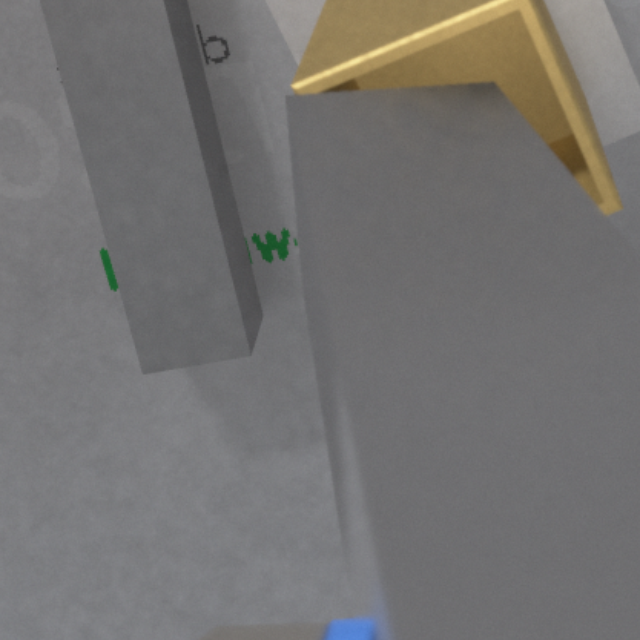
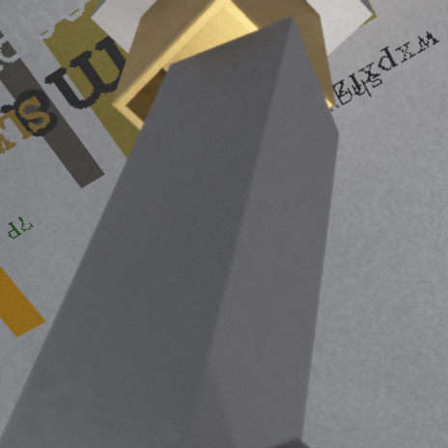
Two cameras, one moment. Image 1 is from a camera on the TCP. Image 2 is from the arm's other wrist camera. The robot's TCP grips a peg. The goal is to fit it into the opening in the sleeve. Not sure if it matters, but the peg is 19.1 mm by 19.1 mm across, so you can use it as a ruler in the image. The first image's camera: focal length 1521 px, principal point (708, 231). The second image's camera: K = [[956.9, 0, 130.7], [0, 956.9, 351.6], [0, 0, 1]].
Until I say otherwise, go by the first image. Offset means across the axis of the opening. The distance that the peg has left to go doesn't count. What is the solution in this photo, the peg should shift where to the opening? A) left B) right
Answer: B
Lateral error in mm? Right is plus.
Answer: -6.0 mm
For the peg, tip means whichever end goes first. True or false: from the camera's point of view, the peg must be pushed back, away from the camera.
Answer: False
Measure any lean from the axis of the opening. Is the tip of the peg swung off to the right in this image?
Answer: No.
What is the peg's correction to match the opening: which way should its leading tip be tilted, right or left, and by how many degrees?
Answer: Right, 7.8 degrees
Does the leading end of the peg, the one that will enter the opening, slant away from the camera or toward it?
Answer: away
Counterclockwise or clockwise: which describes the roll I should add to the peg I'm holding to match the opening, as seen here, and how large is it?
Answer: Counterclockwise, 21.2°.
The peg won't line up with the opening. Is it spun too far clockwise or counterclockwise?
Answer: It's spun 21.2° too far clockwise.
